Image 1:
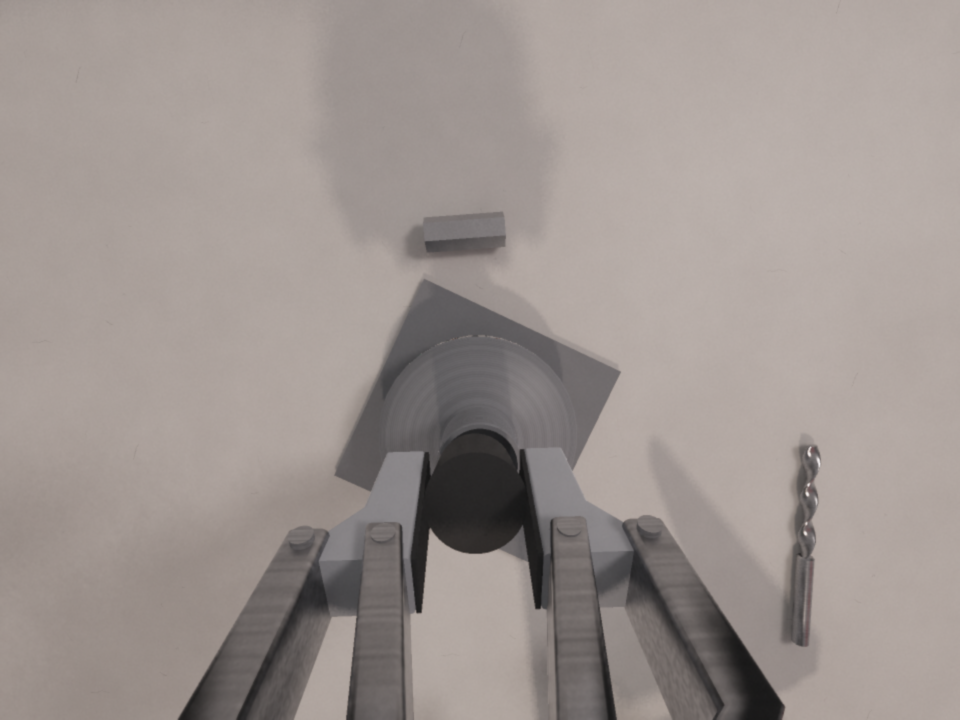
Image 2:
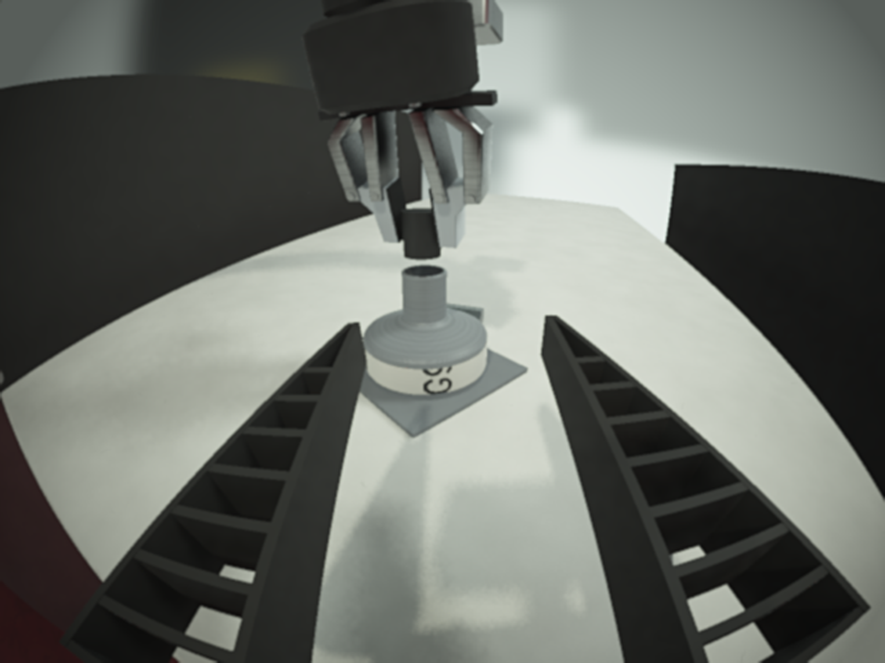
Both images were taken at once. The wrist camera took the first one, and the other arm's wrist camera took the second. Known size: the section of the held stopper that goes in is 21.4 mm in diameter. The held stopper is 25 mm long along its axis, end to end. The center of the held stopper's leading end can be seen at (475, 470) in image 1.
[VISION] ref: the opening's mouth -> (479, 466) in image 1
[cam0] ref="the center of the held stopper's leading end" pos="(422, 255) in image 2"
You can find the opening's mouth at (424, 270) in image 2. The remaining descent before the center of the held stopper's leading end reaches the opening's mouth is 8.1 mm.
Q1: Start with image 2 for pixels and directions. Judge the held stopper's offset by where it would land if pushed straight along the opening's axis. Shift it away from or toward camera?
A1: Toward

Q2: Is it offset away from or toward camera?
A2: Away

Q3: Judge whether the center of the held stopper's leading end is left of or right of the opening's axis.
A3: Left

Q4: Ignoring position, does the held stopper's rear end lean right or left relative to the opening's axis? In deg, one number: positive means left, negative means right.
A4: 0

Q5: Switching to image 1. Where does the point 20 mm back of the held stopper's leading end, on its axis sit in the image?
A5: (475, 495)

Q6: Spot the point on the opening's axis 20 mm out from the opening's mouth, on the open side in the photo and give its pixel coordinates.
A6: (481, 489)

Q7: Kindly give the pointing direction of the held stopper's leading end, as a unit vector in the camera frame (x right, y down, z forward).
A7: [-0.02, -0.06, 1.00]

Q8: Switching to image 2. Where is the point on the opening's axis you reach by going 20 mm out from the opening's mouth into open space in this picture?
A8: (423, 234)

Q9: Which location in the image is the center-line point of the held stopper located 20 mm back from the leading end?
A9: (422, 219)

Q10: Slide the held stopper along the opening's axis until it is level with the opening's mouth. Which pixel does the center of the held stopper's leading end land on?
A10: (422, 269)

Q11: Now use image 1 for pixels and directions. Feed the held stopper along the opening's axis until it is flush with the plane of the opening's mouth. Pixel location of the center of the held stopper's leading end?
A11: (474, 462)

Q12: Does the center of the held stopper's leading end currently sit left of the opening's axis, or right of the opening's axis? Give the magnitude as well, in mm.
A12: Left, 1 mm
